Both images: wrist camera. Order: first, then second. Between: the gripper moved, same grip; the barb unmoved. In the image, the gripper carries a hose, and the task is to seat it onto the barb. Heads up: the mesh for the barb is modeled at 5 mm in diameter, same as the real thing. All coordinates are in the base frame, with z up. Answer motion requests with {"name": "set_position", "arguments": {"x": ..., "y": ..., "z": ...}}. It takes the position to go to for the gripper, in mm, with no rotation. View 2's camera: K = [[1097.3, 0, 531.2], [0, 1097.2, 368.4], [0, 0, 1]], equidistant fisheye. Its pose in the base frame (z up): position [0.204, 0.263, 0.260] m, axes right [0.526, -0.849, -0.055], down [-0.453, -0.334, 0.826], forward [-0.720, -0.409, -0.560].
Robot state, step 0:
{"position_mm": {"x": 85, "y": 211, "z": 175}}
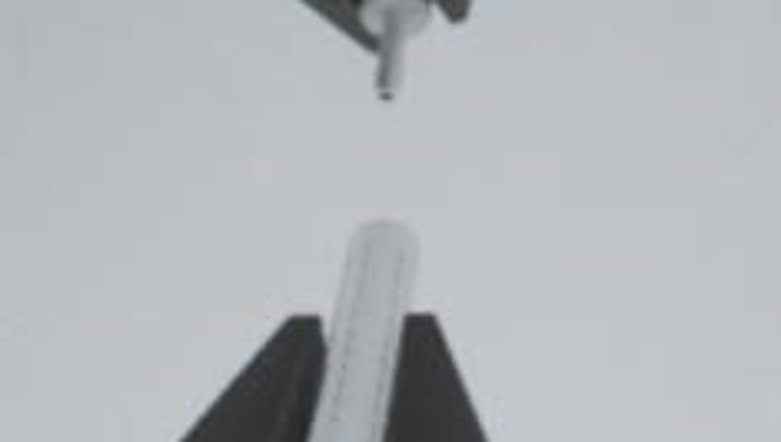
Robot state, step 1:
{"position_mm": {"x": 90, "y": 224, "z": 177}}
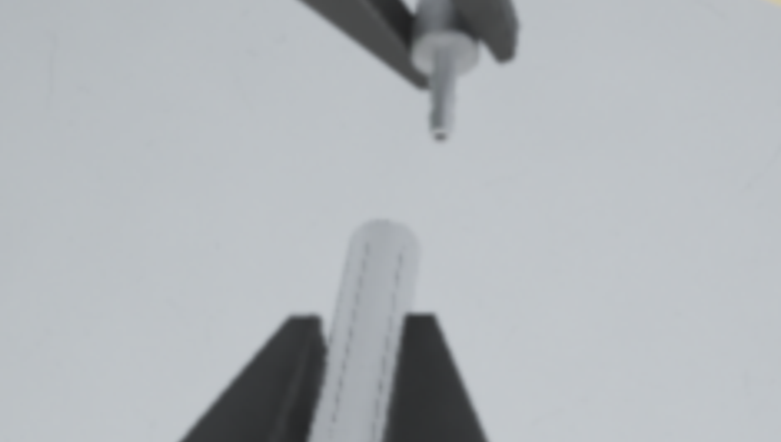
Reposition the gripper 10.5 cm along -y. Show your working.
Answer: Now at {"x": 90, "y": 224, "z": 177}
Move by {"x": 0, "y": -105, "z": 0}
x: 90 + 0 = 90
y: 224 - 105 = 119
z: 177 + 0 = 177
Answer: {"name": "set_position", "arguments": {"x": 90, "y": 119, "z": 177}}
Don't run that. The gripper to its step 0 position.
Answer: {"name": "set_position", "arguments": {"x": 85, "y": 211, "z": 175}}
